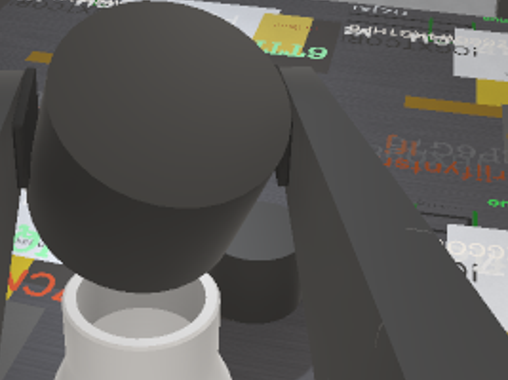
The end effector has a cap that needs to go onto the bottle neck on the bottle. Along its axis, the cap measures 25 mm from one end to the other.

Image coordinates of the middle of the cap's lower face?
[133, 195]
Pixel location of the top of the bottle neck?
[140, 295]
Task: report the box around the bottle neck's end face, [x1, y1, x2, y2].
[65, 250, 216, 346]
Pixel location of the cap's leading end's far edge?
[141, 108]
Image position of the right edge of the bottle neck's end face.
[216, 293]
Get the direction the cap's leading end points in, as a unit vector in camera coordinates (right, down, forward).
[-0.19, 0.63, 0.75]
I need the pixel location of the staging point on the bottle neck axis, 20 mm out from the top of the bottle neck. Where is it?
[138, 187]
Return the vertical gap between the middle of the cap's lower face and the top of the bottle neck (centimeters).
1.8 cm
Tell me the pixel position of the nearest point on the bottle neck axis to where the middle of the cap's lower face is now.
[139, 197]
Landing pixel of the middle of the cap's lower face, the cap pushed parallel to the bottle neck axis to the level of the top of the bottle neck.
[135, 293]
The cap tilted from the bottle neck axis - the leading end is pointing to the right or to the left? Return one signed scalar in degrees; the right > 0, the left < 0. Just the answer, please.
-11
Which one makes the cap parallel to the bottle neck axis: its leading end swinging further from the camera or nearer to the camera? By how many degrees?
nearer, 27°
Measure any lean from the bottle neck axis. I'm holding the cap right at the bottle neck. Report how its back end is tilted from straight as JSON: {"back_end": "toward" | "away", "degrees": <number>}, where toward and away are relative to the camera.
{"back_end": "toward", "degrees": 27}
